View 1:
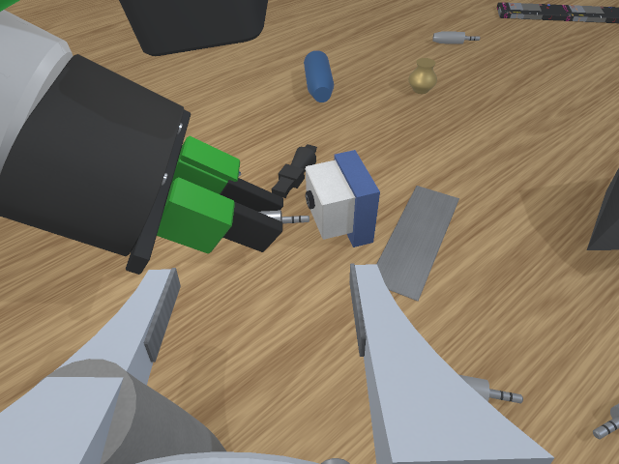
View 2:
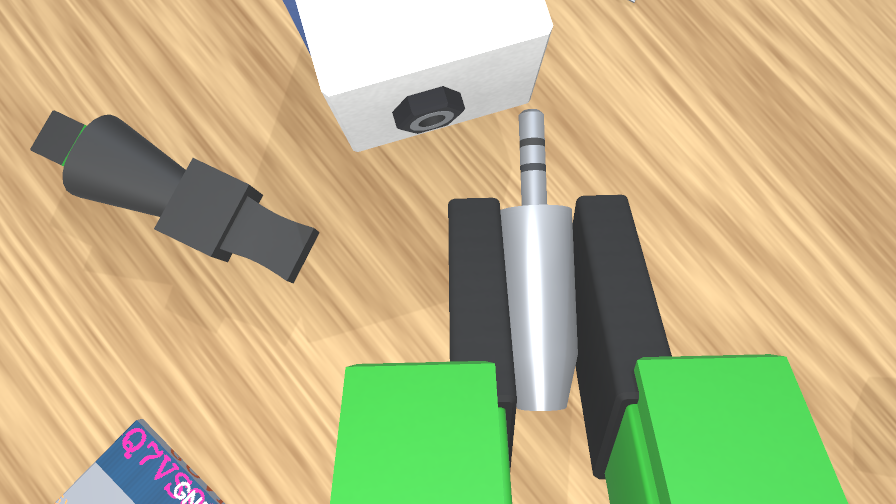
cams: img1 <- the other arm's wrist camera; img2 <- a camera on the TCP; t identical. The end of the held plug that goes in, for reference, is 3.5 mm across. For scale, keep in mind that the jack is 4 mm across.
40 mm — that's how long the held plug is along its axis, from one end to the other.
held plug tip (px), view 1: (309, 218)
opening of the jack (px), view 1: (307, 200)
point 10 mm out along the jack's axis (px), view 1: (288, 204)
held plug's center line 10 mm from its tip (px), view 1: (289, 219)
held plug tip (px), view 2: (531, 111)
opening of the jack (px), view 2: (431, 120)
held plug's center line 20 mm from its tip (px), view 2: (536, 254)
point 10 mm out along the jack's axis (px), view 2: (452, 187)
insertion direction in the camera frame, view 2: [-0.29, -0.95, 0.13]
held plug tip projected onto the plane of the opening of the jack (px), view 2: (524, 92)
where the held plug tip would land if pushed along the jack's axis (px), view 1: (315, 217)
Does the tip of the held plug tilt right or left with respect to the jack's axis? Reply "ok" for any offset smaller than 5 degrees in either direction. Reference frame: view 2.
right
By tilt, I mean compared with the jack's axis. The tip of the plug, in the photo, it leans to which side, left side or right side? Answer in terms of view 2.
right
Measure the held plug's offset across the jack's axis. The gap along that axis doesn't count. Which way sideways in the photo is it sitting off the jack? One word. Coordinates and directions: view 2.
right
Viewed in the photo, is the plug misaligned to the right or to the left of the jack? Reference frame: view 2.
Right
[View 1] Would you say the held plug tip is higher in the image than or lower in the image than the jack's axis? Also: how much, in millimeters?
9.3 mm lower
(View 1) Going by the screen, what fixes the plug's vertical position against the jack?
Bring it higher
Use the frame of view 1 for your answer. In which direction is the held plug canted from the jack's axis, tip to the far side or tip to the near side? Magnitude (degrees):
11.8 degrees to the near side
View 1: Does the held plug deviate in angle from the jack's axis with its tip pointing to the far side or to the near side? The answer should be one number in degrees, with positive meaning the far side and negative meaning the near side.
-11.8
